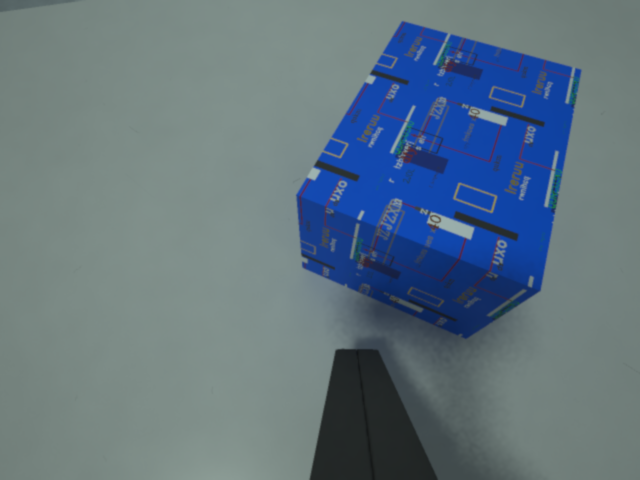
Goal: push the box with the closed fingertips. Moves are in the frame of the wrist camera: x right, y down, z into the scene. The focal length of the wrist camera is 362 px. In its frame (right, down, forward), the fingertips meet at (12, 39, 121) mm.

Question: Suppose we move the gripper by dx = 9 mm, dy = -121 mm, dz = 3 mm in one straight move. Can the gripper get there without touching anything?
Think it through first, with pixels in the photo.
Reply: Path of the gripper's tip: (355, 357) to (380, 0)
Height above the table: 29 mm to 84 mm
After 34 mm, a finger hits the box at (384, 244).
Answer: No

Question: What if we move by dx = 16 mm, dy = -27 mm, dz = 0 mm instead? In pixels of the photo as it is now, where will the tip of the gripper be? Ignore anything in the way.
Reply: (403, 275)

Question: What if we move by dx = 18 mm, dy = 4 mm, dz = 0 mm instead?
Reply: (409, 368)

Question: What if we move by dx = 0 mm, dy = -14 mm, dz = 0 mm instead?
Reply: (355, 315)

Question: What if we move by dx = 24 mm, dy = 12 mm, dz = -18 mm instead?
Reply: (445, 419)
